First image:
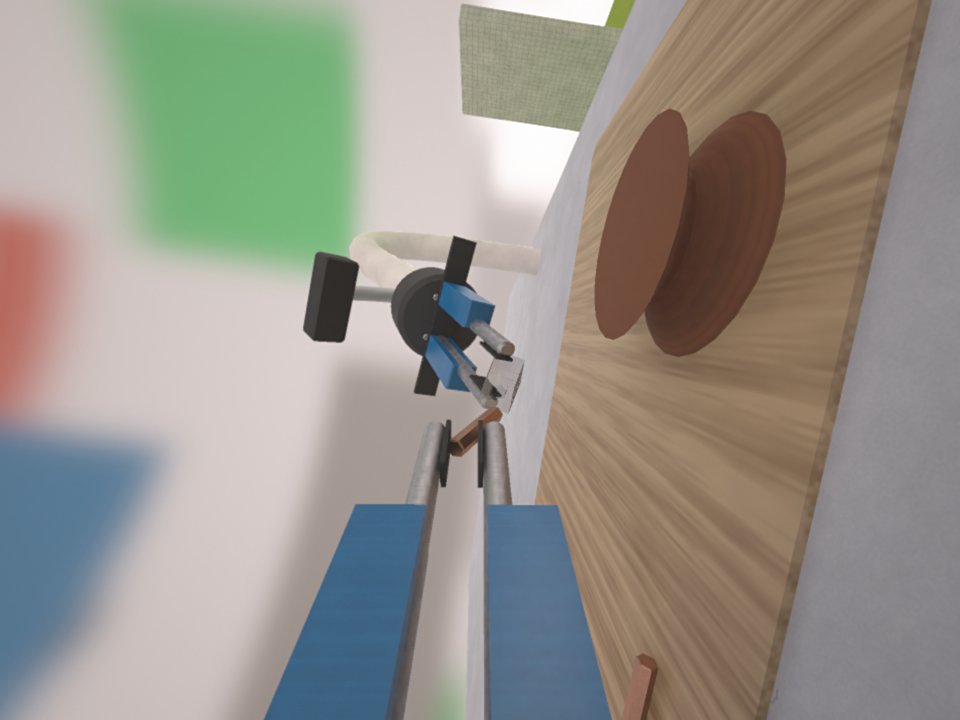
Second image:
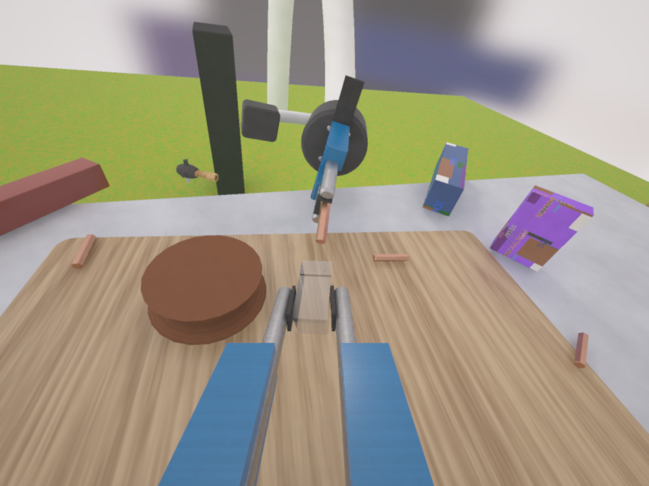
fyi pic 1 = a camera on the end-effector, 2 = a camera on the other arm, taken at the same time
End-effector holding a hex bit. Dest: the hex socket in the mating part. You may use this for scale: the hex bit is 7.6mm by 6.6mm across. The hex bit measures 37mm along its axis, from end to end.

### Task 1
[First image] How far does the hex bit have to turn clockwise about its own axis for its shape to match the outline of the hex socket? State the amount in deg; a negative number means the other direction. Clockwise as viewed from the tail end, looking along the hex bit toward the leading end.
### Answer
-3
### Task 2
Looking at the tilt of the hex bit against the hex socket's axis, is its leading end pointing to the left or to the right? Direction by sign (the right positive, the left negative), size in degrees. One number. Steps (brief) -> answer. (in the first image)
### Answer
Leading end at (495, 413)
30 mm back along its center line: (464, 441)
If it were straight, that would be at (485, 448)
The difference has a component of 23.0 px to the left
At about 2.63 px/mm, that's 23.0 / 2.63 = 8.7 mm
Its tail end leans asin(8.7 / 30) = 17° that way, so its leading end points to the right
So: +17
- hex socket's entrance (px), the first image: (498, 393)
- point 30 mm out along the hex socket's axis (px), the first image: (490, 419)
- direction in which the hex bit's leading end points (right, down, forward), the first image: [0.44, -0.23, 0.87]
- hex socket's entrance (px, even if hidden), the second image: (317, 268)
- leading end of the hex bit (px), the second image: (320, 242)
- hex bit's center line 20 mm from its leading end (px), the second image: (323, 217)
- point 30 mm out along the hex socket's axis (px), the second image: (322, 234)
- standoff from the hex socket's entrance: 23.8 mm
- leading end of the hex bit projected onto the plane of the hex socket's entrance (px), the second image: (317, 270)
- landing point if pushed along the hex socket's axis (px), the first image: (501, 393)
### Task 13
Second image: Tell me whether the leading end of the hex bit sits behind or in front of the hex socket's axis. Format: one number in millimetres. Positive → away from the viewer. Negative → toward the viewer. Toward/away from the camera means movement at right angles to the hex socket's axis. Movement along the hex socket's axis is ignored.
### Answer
+1.6
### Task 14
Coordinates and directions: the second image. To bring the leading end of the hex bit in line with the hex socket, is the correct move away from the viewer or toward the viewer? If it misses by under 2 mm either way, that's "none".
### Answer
none
